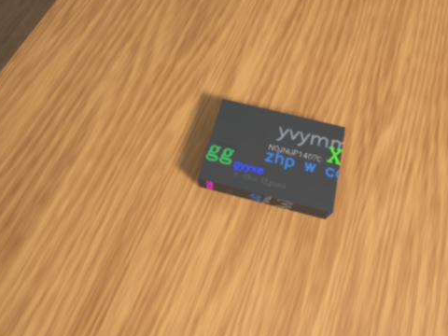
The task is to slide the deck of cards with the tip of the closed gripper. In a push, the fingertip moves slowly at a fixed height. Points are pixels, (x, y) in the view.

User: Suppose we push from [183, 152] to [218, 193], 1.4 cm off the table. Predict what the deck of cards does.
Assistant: It slides, and turns counterclockwise by about 25° (seen from above).
